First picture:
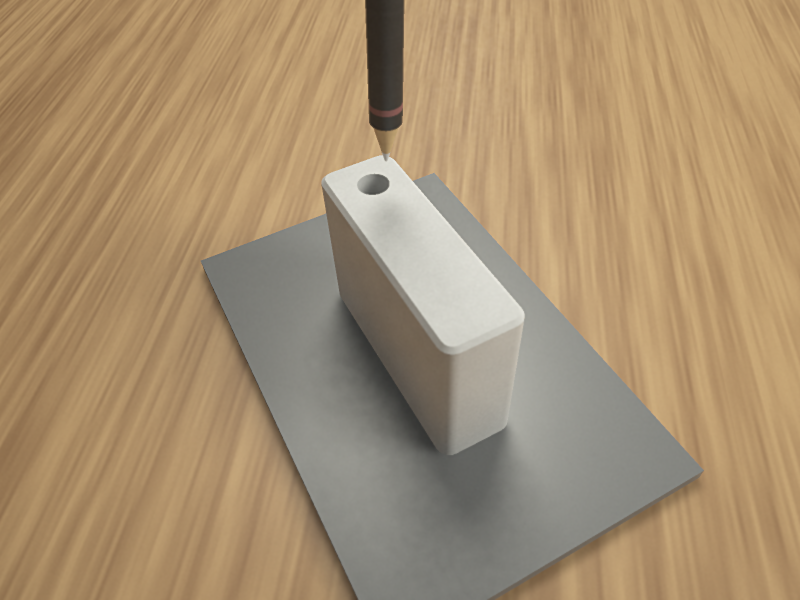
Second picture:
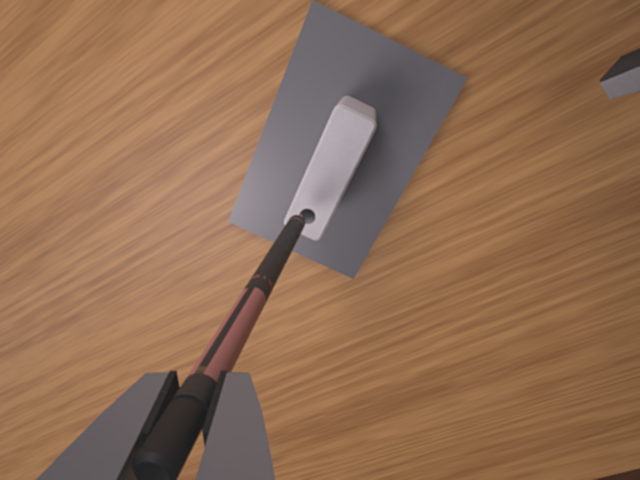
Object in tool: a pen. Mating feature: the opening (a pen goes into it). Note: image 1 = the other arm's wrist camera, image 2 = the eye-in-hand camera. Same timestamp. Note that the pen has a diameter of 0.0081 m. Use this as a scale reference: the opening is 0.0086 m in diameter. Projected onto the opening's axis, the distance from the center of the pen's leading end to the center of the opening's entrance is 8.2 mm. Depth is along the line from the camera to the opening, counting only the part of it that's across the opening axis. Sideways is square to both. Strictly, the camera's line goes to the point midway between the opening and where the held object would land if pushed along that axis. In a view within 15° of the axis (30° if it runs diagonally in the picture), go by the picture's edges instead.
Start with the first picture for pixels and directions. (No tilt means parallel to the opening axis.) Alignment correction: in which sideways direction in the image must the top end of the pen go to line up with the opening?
Left
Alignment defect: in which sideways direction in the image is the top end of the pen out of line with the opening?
Right
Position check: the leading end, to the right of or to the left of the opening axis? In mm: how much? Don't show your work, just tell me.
right, 3.8 mm
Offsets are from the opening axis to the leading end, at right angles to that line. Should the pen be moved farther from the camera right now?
Yes
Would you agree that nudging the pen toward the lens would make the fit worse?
Yes
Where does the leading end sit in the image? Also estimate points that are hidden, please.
x=386, y=160
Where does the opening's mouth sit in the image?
x=373, y=184
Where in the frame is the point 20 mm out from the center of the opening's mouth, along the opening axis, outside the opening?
x=367, y=119
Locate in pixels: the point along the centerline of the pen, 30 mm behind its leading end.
x=385, y=52
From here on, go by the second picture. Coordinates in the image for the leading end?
x=301, y=215
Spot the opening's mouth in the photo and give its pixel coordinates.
x=307, y=216
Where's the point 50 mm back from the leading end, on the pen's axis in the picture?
x=279, y=253
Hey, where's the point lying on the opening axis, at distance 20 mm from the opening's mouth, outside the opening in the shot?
x=301, y=231
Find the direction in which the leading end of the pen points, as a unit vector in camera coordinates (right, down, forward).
[0.12, -0.34, 0.93]
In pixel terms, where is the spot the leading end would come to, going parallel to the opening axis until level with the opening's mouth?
x=303, y=209
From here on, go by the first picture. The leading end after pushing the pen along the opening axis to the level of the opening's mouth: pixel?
x=387, y=185
